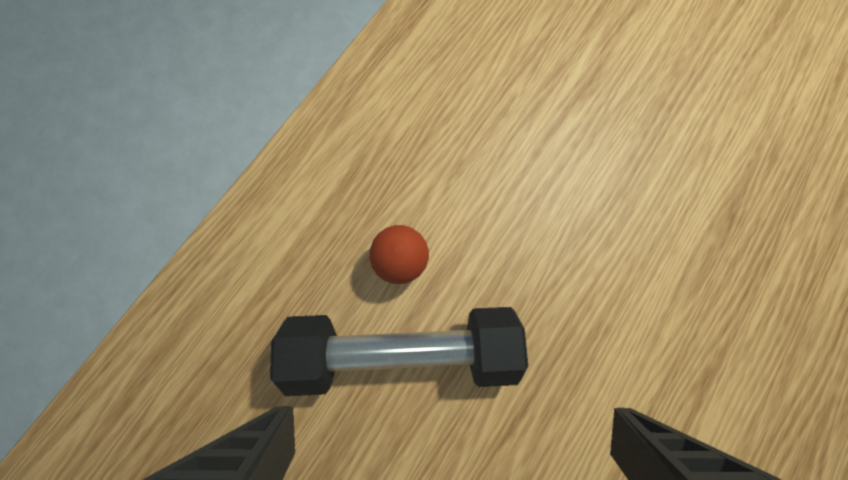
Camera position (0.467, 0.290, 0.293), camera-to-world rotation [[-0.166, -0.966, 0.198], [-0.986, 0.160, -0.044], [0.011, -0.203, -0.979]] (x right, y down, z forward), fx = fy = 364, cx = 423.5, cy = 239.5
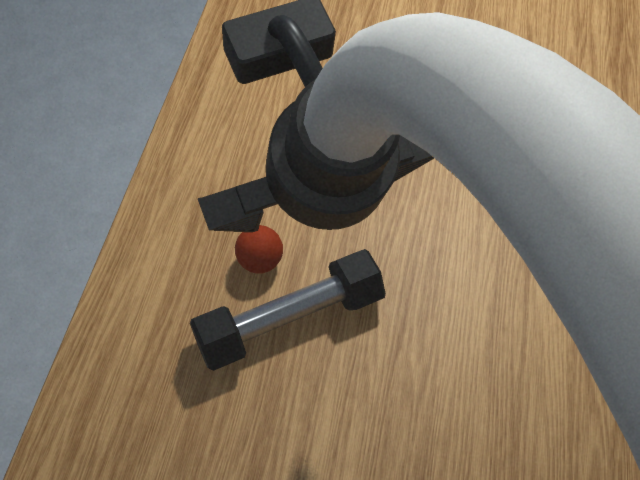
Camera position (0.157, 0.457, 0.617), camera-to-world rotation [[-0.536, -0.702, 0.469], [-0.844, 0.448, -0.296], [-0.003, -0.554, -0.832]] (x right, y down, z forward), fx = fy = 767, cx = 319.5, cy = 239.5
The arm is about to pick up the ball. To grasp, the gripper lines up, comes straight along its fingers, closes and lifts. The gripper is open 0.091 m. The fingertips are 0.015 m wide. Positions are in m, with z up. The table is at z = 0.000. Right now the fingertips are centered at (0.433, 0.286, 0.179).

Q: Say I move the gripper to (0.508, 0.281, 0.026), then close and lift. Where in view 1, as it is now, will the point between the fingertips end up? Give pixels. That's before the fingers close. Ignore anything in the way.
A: (423, 257)

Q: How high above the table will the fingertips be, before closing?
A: 0.026 m

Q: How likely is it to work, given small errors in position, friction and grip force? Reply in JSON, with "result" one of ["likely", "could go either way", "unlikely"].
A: {"result": "likely"}

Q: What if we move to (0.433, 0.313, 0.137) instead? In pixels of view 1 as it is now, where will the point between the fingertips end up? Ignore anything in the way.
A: (376, 410)

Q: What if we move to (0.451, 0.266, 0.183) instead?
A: (512, 358)

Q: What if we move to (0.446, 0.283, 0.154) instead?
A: (448, 369)

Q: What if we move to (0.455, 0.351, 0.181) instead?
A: (218, 391)

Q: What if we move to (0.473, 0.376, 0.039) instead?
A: (293, 327)

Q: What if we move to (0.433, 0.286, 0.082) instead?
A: (437, 375)

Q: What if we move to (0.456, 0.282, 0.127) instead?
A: (442, 338)
